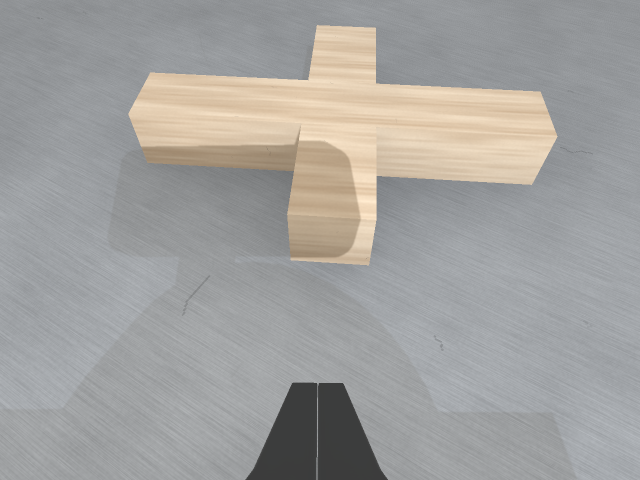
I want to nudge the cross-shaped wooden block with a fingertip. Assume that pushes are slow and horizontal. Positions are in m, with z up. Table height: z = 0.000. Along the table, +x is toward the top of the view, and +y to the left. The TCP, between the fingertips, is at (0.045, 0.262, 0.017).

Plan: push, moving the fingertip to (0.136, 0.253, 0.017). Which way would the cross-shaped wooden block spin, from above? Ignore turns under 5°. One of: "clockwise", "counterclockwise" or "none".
none
